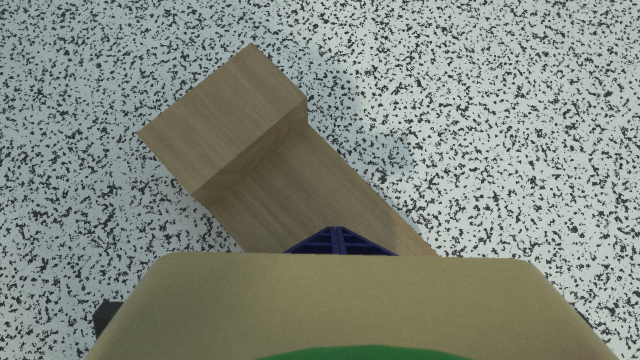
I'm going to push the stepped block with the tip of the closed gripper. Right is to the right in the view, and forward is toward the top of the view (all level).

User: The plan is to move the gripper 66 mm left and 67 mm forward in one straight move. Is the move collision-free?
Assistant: No

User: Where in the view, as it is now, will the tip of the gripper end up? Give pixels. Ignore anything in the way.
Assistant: (145, 46)
